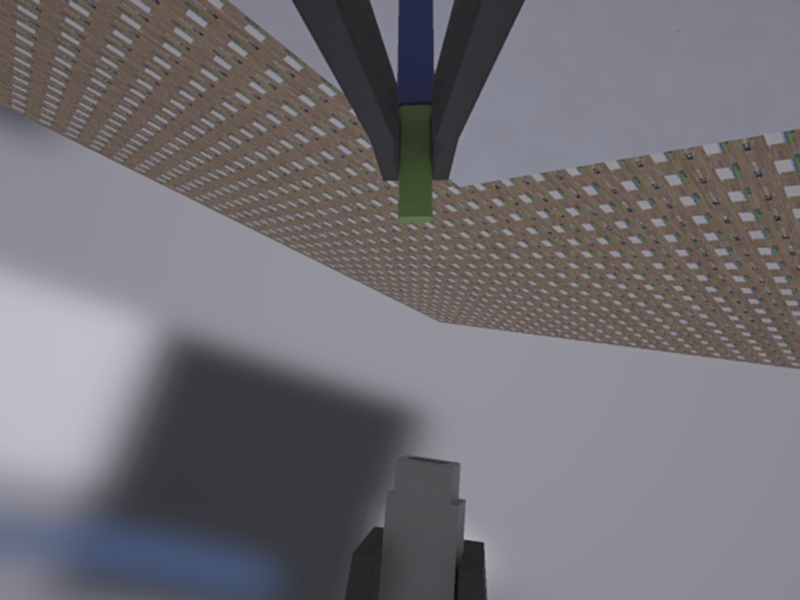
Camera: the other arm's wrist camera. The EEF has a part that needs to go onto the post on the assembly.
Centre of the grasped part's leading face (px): (428, 460)
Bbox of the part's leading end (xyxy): [395, 454, 461, 467]
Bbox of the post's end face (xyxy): [397, 216, 432, 222]
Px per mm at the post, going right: 3.3
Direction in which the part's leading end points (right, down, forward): [0.08, -0.98, 0.16]
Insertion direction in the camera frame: [0.01, -0.95, 0.30]
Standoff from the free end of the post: 0.0699 m
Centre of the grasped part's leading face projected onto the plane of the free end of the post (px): (427, 219)
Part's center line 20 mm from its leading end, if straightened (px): (429, 545)
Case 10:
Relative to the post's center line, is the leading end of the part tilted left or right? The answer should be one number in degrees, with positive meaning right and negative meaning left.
+4
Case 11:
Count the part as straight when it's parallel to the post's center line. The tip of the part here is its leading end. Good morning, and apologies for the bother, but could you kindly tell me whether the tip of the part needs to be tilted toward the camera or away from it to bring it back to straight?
Away
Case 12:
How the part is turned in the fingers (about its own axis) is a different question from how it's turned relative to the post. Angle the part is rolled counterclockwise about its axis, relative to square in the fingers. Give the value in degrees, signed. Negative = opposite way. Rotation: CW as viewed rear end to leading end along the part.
+12
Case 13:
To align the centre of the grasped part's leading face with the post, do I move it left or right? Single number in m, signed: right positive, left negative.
-0.0036
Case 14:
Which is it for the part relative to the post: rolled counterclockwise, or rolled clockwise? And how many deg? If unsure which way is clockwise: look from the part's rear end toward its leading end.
Counterclockwise, 17 degrees
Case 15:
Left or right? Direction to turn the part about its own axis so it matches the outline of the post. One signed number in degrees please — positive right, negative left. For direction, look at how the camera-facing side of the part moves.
+17
